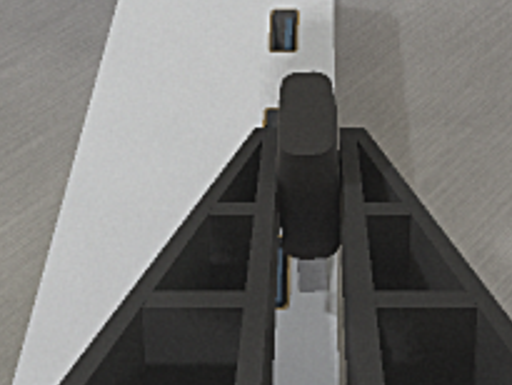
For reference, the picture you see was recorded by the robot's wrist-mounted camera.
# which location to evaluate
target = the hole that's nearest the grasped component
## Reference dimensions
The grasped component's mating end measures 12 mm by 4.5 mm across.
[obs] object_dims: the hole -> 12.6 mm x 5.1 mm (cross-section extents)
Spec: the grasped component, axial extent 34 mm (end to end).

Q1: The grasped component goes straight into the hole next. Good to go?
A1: No. Move the grasped component 6.7 mm left. Then push it straight in.
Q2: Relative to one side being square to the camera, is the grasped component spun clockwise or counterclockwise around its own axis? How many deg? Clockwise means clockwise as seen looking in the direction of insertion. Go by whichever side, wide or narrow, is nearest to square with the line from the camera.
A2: 2.4° clockwise
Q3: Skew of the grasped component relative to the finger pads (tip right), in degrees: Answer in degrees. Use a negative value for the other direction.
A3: 1.9
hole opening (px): (271, 271)
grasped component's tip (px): (313, 258)
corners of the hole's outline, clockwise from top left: (257, 237), (288, 237), (286, 307), (253, 306)
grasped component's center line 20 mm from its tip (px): (309, 175)
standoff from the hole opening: 3.5 mm
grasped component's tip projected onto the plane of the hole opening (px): (313, 271)
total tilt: 2.5°
